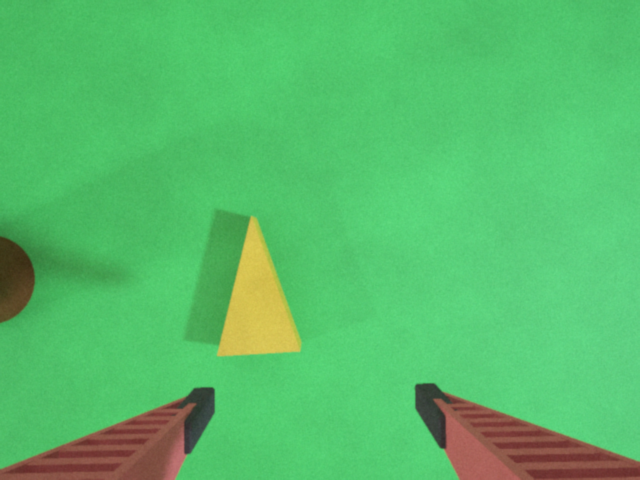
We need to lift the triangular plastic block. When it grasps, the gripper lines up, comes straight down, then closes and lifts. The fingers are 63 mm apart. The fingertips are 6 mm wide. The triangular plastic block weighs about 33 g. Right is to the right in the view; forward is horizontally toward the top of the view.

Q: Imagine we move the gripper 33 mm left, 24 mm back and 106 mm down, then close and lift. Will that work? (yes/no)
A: no

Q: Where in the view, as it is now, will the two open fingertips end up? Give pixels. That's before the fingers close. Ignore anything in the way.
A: [201, 372] and [312, 370]

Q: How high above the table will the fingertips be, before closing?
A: 13 mm

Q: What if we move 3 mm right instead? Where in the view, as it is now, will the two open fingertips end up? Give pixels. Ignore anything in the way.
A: [224, 400] and [423, 396]

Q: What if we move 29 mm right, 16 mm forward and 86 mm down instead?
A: [309, 307] and [429, 305]

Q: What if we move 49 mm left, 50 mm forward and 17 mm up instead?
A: [21, 241] and [252, 239]

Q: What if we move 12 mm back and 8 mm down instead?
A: [220, 428] and [409, 424]
